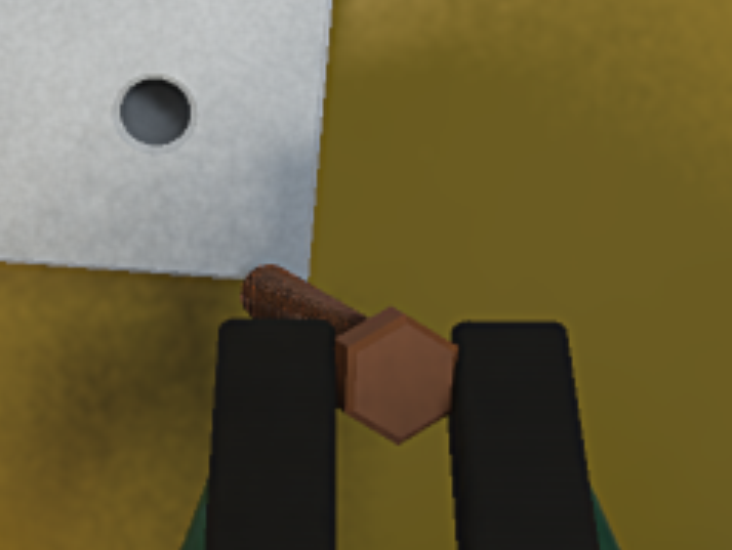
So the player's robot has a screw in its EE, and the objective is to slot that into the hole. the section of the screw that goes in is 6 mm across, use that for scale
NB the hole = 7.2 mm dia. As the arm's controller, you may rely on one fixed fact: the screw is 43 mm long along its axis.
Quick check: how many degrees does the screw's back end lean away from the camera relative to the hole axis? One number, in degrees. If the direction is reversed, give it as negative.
-15
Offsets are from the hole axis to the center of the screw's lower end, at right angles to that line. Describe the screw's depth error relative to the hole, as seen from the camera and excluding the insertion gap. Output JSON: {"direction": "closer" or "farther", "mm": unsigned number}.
{"direction": "farther", "mm": 15.5}
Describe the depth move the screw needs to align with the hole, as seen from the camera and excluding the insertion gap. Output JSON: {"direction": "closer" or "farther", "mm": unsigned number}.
{"direction": "closer", "mm": 15.5}
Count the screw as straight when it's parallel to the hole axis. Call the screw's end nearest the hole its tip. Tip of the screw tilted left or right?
Left
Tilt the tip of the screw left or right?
Right
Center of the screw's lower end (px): (267, 292)
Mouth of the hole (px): (154, 114)
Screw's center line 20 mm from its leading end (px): (322, 328)
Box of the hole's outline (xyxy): [119, 80, 190, 147]
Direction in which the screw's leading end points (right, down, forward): [-0.29, -0.07, 0.95]
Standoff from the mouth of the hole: 4.6 mm
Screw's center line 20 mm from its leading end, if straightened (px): (262, 375)
